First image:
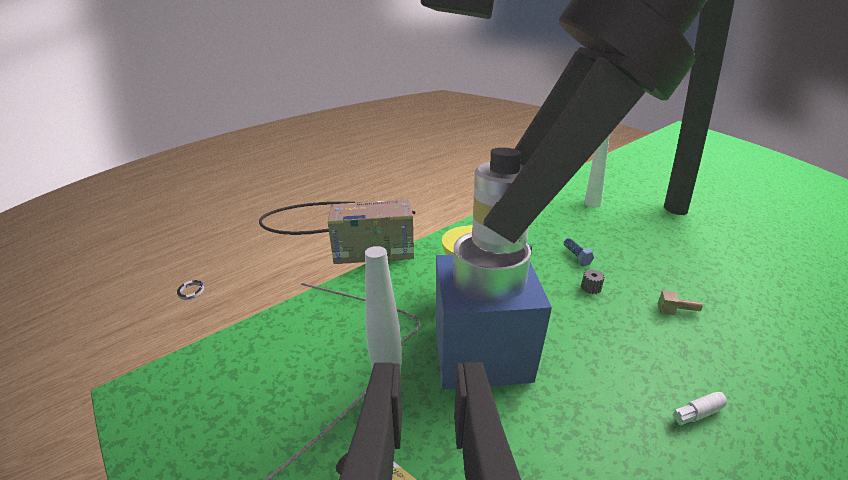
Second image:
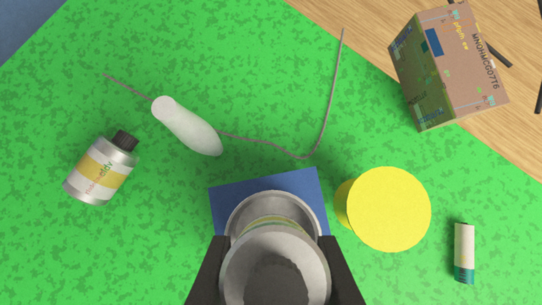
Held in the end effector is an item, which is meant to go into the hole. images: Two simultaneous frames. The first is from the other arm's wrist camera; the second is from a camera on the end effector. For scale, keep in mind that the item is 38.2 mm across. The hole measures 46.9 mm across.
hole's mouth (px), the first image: [492, 247]
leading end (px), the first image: [499, 241]
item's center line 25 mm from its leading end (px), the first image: [501, 208]
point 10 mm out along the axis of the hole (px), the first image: [493, 235]
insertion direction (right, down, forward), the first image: [0.01, 0.87, 0.49]
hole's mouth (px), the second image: [273, 240]
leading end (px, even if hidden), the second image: [273, 250]
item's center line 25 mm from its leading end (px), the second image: [274, 263]
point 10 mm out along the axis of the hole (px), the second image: [273, 243]
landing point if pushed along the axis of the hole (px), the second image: [273, 248]
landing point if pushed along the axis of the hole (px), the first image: [498, 248]
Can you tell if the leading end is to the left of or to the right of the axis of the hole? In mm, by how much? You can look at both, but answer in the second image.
0.0 mm
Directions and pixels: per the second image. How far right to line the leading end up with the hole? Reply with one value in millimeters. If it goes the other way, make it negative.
0.0
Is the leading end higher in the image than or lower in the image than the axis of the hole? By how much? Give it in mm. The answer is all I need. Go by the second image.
4.4 mm lower
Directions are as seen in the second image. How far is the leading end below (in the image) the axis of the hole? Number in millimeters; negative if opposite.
4.4
